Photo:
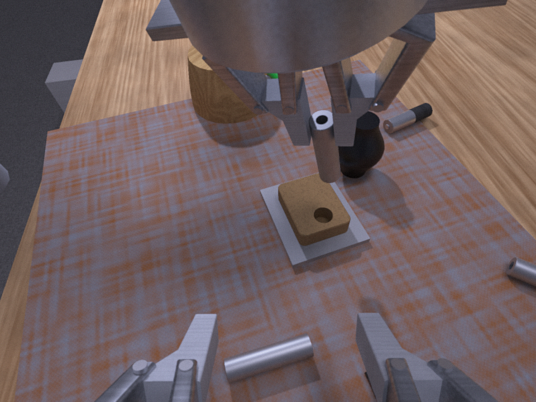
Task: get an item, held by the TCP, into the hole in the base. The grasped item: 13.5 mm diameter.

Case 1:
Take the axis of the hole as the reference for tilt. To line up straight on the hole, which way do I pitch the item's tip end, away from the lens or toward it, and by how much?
Toward the lens, 11°

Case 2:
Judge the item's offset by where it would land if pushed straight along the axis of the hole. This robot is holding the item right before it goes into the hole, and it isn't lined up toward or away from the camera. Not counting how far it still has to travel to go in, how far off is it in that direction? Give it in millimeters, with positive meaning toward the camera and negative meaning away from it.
-3.6 mm

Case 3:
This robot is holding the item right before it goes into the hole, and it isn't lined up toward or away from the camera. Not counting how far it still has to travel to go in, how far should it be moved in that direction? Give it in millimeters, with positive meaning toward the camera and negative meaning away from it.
+3.6 mm

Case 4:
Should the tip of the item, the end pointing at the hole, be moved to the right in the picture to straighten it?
No

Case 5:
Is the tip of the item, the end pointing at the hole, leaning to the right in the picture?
Yes
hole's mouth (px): [323, 215]
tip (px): [329, 174]
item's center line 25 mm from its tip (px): [326, 151]
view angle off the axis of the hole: 35°
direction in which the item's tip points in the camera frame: [0.24, 0.46, 0.85]
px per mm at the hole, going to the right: 1.4
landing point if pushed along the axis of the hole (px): [323, 211]
